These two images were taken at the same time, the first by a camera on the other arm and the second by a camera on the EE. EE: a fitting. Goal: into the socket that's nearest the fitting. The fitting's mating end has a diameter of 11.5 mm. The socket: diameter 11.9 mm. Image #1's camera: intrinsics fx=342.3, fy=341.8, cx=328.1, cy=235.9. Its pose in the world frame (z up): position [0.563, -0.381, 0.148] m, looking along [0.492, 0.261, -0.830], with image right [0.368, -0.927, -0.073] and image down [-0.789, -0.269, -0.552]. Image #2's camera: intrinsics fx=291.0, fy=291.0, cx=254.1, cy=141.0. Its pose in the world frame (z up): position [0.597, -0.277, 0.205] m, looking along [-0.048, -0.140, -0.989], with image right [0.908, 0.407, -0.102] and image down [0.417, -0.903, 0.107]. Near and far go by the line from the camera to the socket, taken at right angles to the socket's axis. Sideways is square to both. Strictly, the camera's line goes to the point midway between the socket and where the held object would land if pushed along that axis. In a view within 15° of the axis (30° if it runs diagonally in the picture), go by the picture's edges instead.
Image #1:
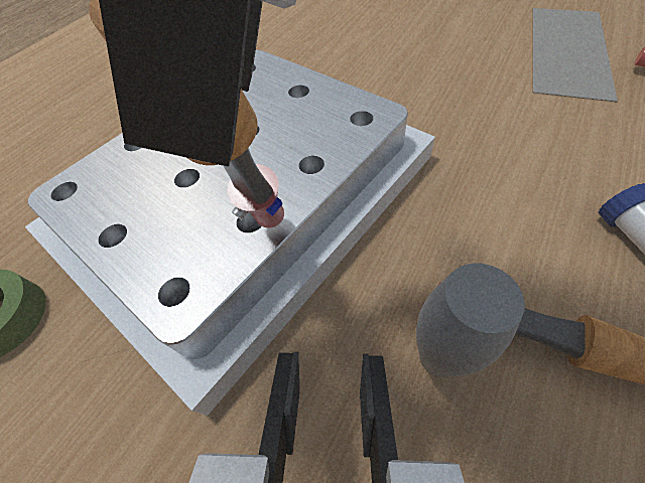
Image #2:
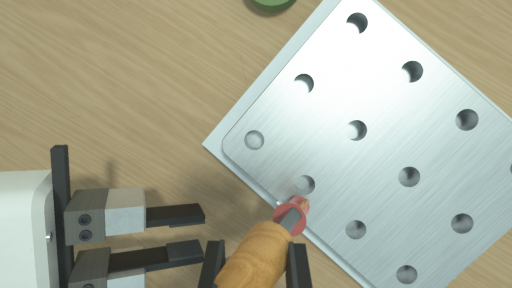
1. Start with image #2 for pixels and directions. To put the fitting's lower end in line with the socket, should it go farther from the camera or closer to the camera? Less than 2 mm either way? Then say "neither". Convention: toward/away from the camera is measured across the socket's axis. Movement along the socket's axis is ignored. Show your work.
Image #2: tip at [299, 205], socket at [304, 184]
Image #1: tip at [270, 214], socket at [250, 221]
Let g be the gap along the axis, d the offset away from image #2's camera, and s the offset to the right in image #2
s ≈ -5.4 mm
In image #2 it looks 10.5 mm out along the axis: 0.26 g + 0.96 d + 0.06 s = 10.5
In image #1 it looks -0.6 mm out along the axis: 0.64 g - 0.15 d + 0.75 s = -0.6
Solving: g = 7.6 mm, d = 9.2 mm
Final answer: Closer
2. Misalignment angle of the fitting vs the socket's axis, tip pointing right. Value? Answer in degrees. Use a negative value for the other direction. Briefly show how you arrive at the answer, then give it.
Tip at [299, 205]
50 mm back along its center line: [273, 241]
If it were straight, that would be at [305, 246]
The difference has a component of 31.0 px left
At about 2.49 px/mm, that's 31.0 / 2.49 = 12.4 mm
Its tail end leans asin(12.4 / 50) = 14° that way, so its tip points right
Final answer: 14
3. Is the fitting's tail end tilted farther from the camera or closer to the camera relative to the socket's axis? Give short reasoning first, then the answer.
Tip at [299, 205]
50 mm back along its center line: [273, 241]
If it were straight, that would be at [305, 246]
The difference has a component of 8.5 px closer to the camera
At about 2.41 px/mm, that's 8.5 / 2.41 = 3.5 mm
Its tail end leans asin(3.5 / 50) = 4° that way, so its tip points farther from the camera
Final answer: Closer
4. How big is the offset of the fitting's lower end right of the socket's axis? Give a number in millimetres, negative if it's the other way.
-5.4
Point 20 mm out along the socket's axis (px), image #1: [236, 189]
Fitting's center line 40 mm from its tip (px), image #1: [236, 160]
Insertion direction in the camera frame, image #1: [0.07, 0.55, 0.83]
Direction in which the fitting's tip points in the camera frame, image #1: [0.07, 0.32, 0.95]
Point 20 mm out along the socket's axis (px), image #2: [307, 194]
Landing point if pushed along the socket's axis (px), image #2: [298, 201]
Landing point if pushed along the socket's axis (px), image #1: [274, 225]
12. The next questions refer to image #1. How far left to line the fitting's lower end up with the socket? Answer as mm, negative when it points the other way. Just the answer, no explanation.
8.3
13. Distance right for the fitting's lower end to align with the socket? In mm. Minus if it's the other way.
-8.3
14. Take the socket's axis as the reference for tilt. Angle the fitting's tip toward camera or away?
toward
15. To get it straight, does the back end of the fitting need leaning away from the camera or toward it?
Away from the camera
